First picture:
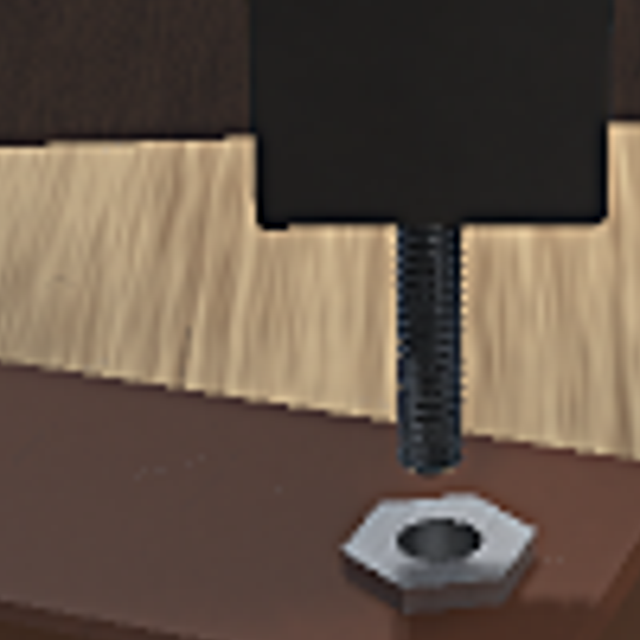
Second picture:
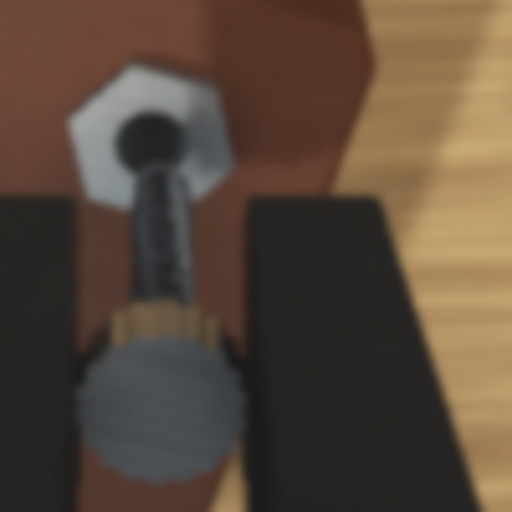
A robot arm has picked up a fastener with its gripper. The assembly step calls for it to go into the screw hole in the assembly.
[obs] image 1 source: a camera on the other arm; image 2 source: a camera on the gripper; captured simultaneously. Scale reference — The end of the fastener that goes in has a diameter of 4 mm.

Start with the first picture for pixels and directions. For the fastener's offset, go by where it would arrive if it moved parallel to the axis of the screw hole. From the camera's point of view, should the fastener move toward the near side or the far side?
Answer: Toward the far side.
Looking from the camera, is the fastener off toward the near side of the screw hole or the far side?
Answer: Near side
